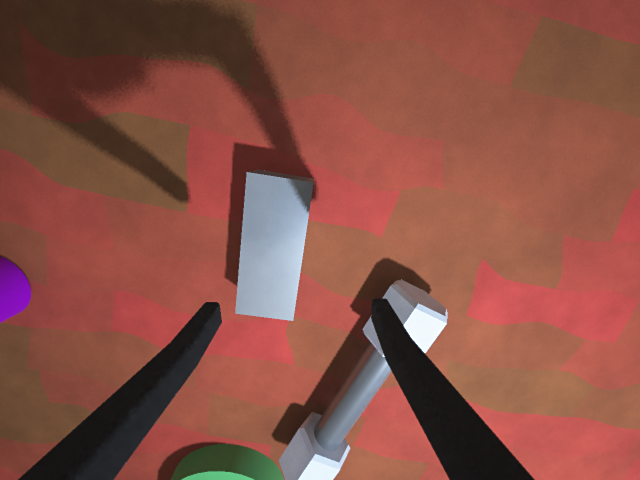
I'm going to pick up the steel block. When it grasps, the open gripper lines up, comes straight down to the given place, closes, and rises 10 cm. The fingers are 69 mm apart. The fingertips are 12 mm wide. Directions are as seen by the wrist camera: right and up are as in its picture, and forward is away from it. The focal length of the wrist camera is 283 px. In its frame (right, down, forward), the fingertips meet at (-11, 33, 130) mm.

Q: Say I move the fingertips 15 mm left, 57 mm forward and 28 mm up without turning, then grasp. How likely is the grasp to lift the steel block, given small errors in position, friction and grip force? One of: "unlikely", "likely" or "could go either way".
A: likely

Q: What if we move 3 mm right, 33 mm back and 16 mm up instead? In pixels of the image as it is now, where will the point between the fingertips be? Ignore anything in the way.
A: (296, 290)

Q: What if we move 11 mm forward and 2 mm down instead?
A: (298, 309)
